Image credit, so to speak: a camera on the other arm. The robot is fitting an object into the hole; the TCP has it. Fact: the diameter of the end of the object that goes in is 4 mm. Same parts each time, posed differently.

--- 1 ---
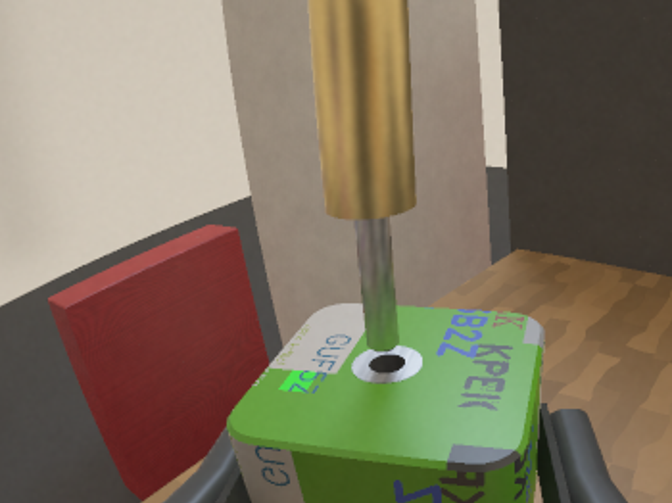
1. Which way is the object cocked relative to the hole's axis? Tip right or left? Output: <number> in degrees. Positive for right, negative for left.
-0.5
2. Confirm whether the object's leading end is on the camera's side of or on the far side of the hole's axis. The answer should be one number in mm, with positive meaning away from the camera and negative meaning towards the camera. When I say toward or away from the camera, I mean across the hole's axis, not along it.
0.1

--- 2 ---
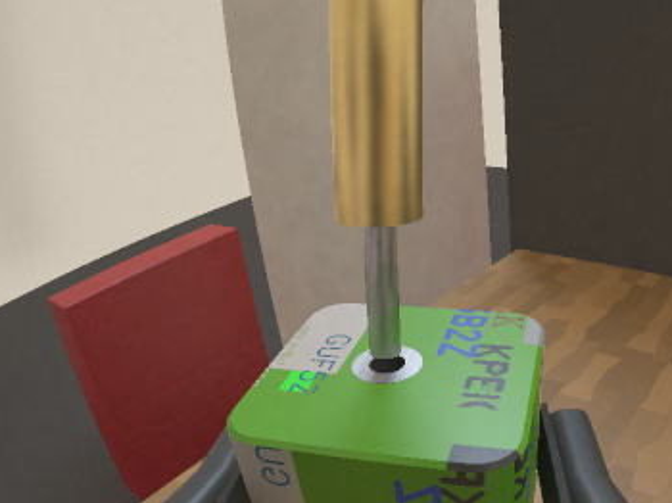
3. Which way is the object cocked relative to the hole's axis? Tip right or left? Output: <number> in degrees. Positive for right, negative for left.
-3.0
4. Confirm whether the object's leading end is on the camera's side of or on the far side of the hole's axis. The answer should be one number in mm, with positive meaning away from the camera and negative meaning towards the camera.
1.5

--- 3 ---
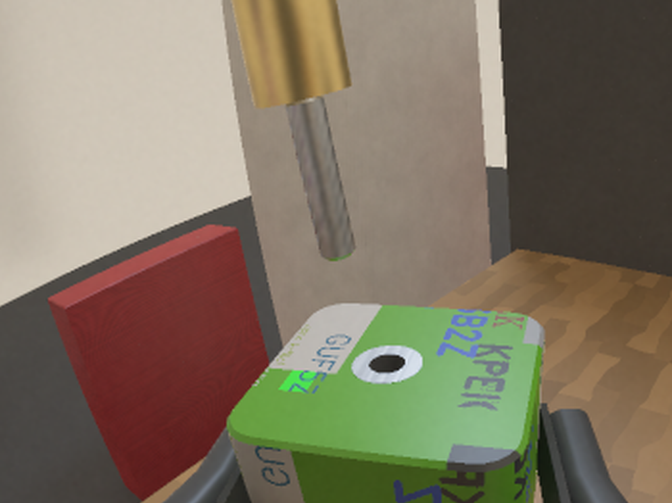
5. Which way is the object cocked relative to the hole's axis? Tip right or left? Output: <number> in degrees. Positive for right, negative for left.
6.2
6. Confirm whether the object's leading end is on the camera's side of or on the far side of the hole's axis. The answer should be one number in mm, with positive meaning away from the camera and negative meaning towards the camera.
-1.7

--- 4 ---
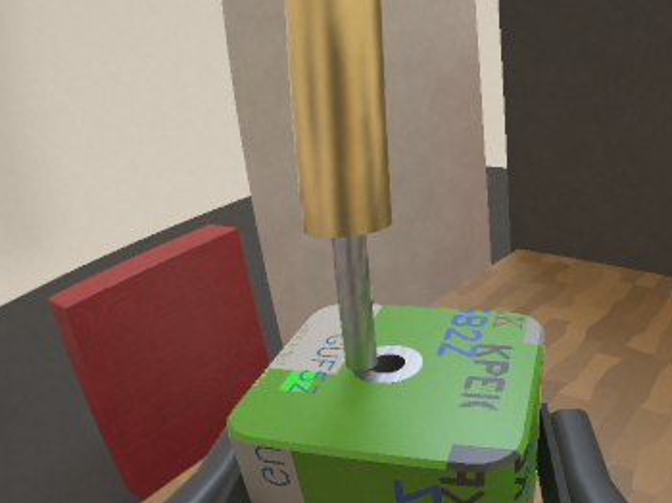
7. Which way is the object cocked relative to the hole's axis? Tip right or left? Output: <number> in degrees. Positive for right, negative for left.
-1.0
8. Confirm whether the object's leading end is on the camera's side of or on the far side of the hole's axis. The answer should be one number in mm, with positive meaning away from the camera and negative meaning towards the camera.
-0.5

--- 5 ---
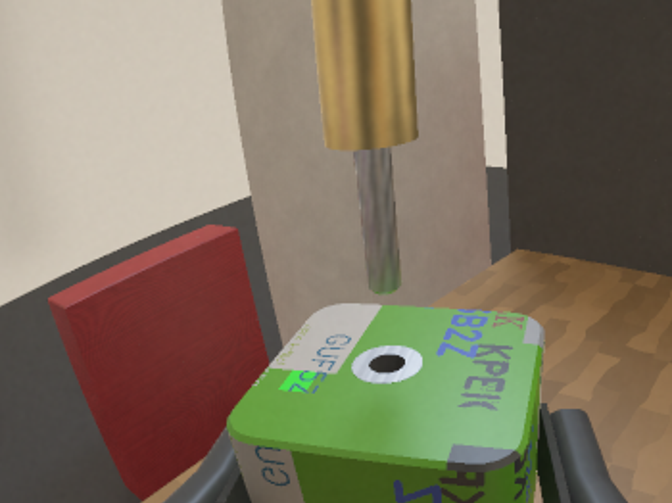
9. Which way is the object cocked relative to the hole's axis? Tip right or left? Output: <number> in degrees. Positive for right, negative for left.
0.5
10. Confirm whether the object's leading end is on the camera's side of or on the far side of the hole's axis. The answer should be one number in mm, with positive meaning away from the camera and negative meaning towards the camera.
0.9

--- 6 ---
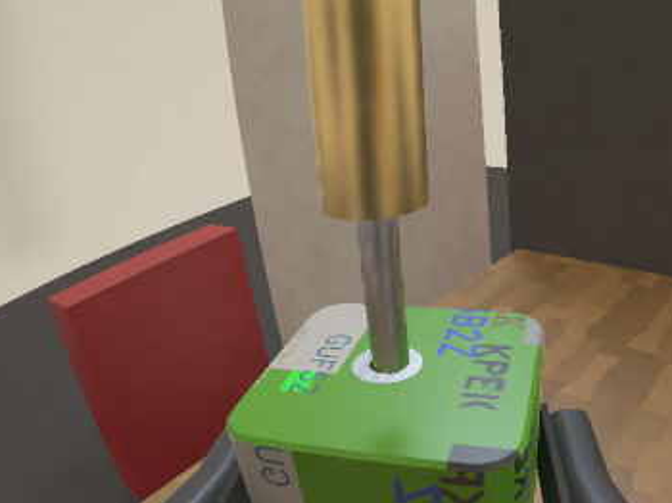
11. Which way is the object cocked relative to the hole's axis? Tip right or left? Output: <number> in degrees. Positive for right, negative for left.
0.0
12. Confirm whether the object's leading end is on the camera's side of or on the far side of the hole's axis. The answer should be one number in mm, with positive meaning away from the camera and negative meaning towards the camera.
-9.4
